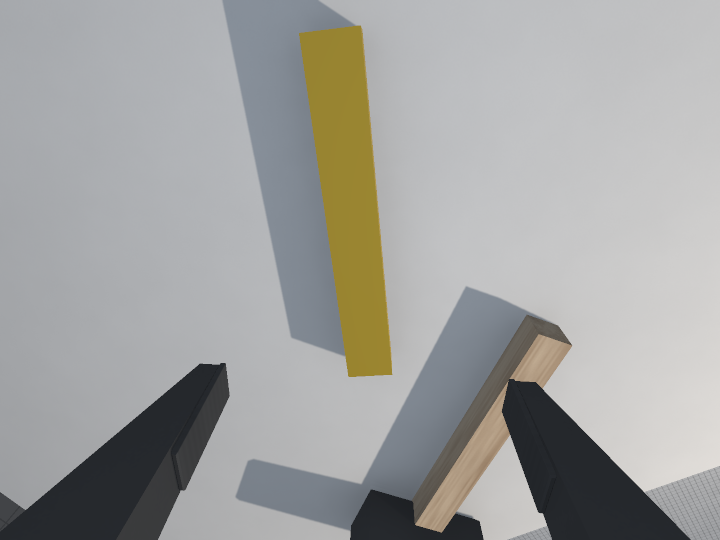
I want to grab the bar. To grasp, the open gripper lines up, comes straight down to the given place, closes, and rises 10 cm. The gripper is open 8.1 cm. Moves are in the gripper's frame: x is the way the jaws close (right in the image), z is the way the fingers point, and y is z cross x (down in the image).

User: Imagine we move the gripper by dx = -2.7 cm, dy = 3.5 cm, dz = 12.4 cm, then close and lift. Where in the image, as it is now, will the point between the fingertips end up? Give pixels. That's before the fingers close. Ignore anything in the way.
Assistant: (324, 292)

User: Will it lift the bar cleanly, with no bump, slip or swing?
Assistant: Yes.
